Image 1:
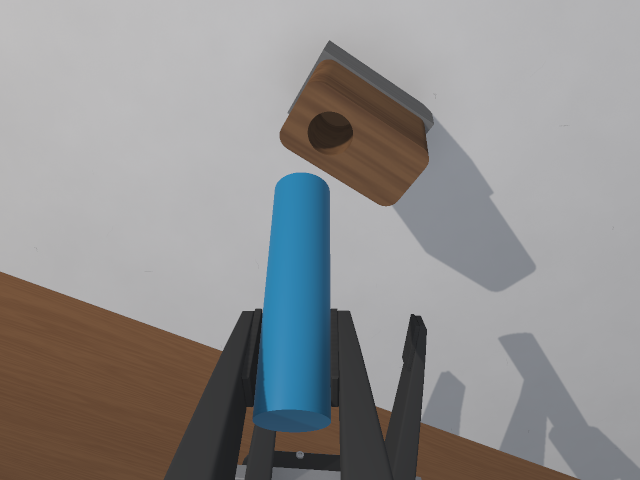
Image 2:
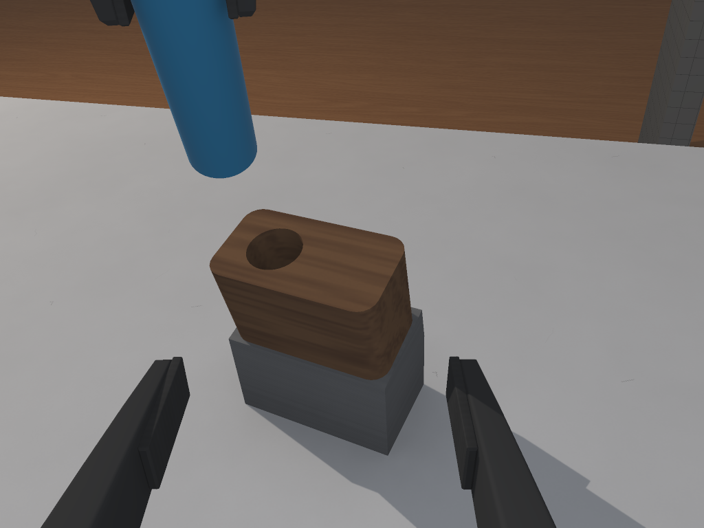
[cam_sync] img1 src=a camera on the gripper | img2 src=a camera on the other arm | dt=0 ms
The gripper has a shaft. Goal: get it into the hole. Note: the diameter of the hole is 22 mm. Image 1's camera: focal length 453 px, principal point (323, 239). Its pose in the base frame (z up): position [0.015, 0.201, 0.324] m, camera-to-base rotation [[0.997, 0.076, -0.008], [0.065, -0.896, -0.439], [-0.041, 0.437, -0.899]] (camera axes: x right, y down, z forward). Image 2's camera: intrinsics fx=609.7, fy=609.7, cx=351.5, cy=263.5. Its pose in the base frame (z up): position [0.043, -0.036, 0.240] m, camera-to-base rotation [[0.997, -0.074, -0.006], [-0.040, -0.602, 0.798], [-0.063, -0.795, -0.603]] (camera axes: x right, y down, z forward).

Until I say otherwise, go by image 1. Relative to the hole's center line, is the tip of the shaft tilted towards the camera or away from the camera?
towards

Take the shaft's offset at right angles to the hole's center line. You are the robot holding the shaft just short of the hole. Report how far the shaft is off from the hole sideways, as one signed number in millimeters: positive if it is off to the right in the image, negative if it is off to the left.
-3.3 mm

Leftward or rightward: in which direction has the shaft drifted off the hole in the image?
Leftward

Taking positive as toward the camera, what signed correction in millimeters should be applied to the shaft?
+5.9 mm

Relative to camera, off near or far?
Far

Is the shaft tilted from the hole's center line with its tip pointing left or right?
left
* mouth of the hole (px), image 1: (330, 134)
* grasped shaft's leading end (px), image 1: (302, 192)
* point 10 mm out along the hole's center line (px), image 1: (327, 142)
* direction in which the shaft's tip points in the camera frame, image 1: [0.01, -0.79, 0.61]
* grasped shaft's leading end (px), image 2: (222, 149)
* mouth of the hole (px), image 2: (274, 248)
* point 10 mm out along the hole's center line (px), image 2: (268, 229)
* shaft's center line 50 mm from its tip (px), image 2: (187, 21)
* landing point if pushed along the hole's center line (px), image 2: (261, 259)
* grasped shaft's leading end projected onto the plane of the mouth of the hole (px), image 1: (320, 142)

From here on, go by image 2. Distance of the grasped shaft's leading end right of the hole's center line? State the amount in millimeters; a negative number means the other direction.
-5.8

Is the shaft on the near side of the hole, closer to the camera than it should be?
Yes
